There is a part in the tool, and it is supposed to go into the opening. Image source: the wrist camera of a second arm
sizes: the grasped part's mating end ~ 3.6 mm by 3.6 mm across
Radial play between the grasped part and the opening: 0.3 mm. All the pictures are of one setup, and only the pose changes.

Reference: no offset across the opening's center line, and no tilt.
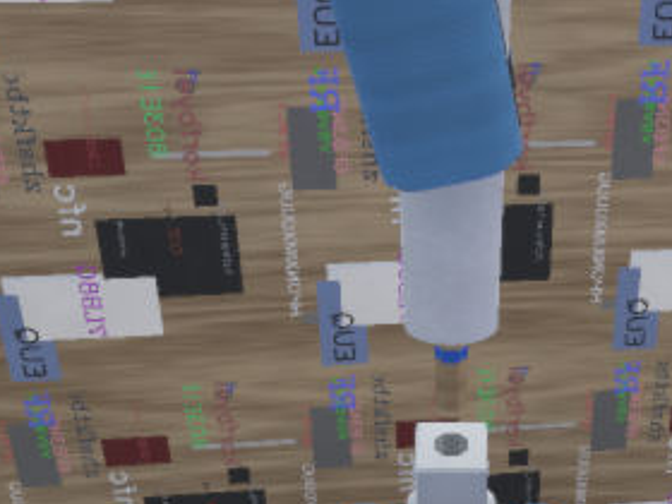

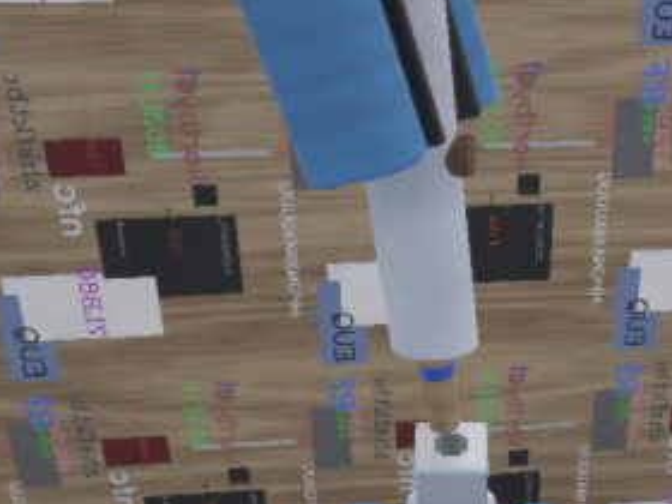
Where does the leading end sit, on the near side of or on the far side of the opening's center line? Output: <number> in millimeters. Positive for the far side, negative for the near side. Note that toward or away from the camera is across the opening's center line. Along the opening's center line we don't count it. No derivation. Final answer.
0.7
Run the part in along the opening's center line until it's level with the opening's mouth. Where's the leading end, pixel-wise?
[444, 440]
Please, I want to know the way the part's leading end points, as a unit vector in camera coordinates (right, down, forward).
[0.10, 0.83, 0.54]
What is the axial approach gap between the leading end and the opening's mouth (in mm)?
2.4

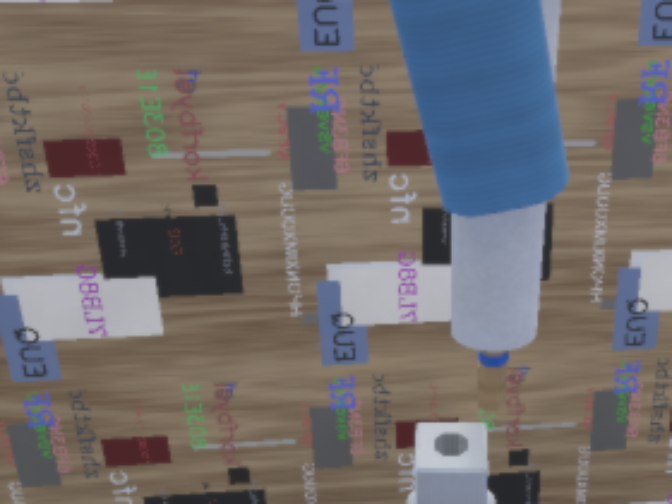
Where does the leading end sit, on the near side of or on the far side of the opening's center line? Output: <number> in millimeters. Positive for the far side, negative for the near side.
7.6
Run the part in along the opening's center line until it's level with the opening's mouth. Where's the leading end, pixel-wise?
[491, 403]
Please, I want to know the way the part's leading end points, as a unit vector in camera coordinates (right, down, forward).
[0.00, 0.74, 0.67]
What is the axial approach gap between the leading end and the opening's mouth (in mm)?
0.2

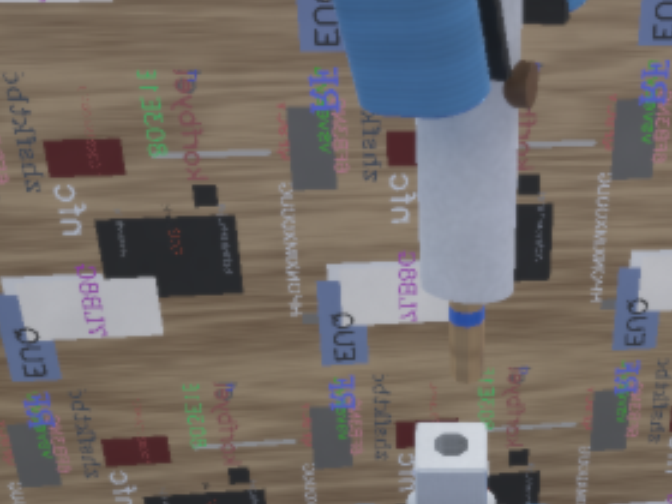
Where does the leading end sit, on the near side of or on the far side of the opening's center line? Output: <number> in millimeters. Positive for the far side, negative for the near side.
-0.1
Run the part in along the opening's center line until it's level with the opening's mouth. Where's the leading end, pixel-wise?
[465, 444]
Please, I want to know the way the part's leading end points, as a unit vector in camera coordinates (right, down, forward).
[0.01, 0.82, 0.57]
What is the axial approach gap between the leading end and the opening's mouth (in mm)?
11.1

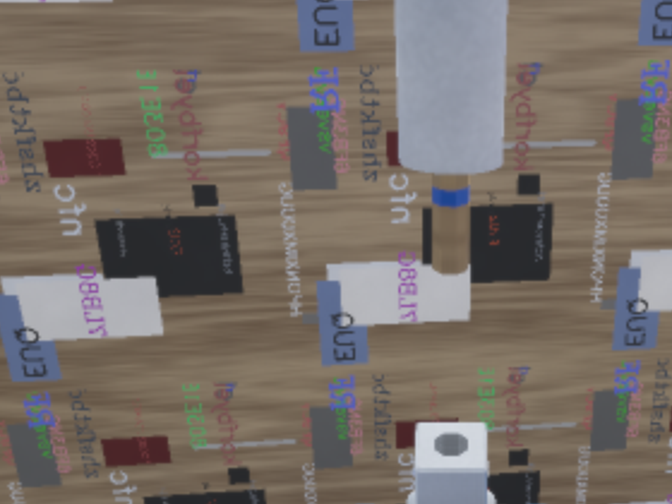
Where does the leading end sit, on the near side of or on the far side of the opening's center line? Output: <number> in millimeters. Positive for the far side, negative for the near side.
0.0
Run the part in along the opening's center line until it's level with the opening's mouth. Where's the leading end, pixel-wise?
[450, 444]
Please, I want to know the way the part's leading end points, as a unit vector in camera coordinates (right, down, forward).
[0.00, 0.84, 0.54]
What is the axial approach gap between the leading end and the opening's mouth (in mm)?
25.5
